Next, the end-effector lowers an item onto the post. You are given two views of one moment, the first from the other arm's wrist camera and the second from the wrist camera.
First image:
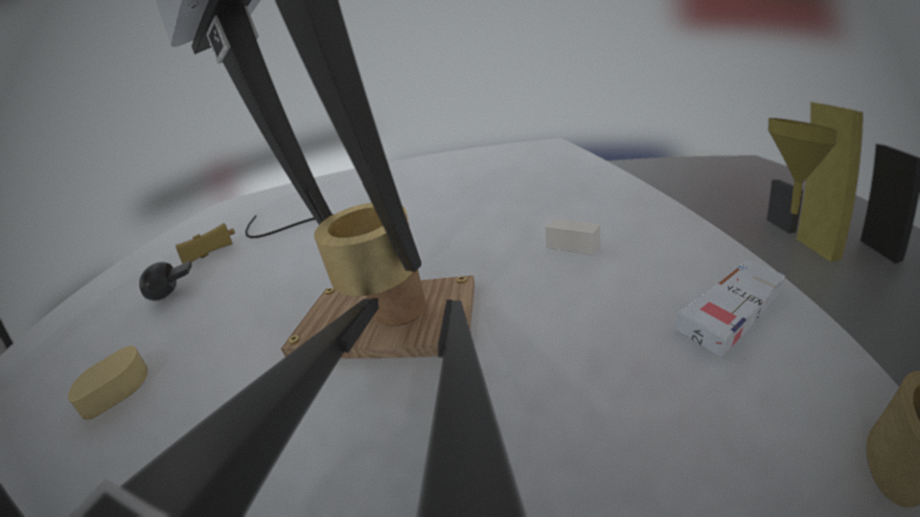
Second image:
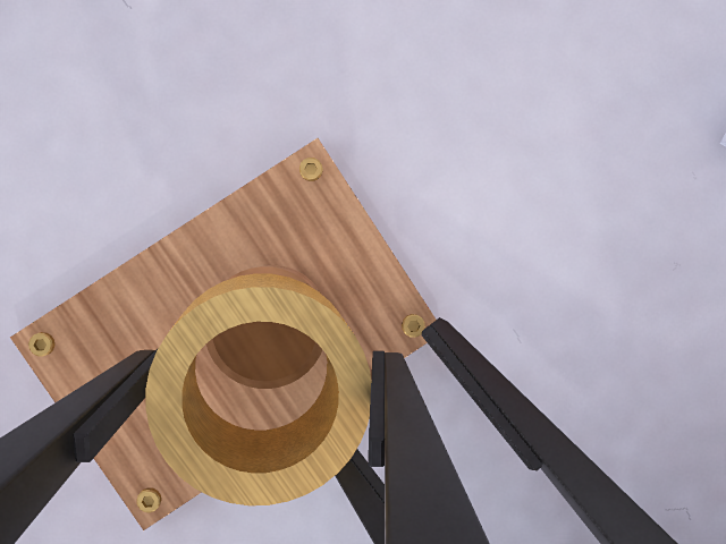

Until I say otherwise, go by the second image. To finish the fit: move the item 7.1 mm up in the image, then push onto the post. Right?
No. Swing the item's back end 5 deg left and 4 deg up in the image, pivoting on its leading end. Then make that move, and push it straight on.
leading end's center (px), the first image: [373, 268]
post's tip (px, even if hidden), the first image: [387, 267]
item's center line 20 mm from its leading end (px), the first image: [360, 225]
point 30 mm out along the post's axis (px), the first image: [370, 201]
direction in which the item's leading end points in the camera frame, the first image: [0.12, 0.84, 0.52]
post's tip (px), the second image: [264, 329]
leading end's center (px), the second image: [262, 366]
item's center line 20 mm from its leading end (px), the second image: [261, 394]
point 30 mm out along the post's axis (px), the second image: [246, 350]
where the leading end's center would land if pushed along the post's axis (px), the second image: [263, 364]
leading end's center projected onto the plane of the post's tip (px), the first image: [375, 275]
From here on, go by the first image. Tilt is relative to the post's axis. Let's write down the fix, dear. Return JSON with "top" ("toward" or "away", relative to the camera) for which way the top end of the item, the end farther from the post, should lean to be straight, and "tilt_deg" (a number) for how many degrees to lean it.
{"top": "away", "tilt_deg": 7}
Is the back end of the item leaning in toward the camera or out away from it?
toward
